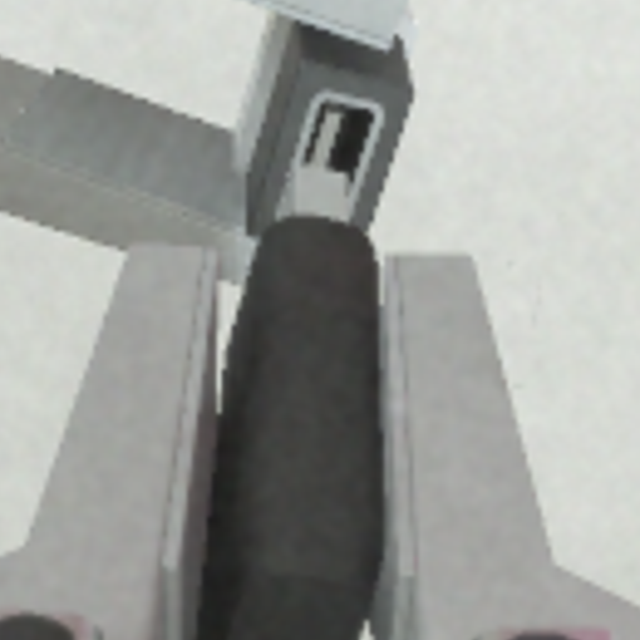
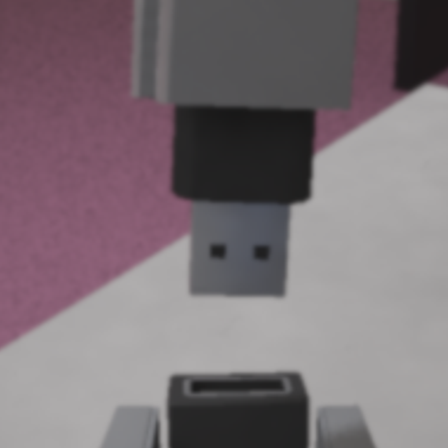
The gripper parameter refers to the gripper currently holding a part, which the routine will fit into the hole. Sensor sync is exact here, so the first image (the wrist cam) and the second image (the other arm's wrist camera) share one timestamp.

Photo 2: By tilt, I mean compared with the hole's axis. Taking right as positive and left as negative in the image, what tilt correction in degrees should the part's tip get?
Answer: 3°

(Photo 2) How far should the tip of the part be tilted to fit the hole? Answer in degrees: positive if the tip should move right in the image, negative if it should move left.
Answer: +3°

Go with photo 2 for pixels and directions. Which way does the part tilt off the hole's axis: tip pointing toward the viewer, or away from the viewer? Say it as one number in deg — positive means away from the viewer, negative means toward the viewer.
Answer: 1

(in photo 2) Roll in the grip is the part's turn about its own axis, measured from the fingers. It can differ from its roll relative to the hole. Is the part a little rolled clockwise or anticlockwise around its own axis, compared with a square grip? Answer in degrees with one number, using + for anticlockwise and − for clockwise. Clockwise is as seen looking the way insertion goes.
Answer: -13

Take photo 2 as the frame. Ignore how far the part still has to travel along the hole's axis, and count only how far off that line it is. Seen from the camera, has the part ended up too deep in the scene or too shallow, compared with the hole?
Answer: Too shallow

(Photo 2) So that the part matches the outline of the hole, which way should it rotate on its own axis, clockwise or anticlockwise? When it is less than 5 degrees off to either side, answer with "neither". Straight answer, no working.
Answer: neither

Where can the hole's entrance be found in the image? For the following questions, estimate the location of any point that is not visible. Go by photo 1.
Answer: [329, 166]

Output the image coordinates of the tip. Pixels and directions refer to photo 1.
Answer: [302, 228]

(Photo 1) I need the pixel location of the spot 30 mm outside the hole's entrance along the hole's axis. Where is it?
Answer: [344, 340]

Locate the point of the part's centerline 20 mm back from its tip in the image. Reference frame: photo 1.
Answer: [297, 368]

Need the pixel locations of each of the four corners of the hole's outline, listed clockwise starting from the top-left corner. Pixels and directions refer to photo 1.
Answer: [321, 97], [376, 111], [336, 231], [283, 219]

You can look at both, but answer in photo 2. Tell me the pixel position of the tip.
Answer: [236, 292]

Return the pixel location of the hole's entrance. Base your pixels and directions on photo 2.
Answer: [237, 386]

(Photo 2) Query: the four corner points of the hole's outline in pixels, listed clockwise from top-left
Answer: [190, 380], [282, 378], [286, 391], [189, 394]

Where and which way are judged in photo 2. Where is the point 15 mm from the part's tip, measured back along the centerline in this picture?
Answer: [242, 173]

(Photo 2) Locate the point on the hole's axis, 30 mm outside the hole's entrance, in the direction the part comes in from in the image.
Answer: [235, 160]

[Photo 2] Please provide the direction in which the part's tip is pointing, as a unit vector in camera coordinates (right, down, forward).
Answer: [-0.05, 0.99, 0.11]

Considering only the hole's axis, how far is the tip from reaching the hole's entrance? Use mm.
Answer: 13.8 mm

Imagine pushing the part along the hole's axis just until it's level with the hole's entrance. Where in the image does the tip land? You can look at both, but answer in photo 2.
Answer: [237, 394]

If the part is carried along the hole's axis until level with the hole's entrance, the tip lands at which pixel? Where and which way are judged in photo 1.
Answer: [298, 157]

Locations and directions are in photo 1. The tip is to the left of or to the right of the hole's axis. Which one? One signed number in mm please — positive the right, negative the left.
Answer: -2.7

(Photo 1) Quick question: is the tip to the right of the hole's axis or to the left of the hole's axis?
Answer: Left
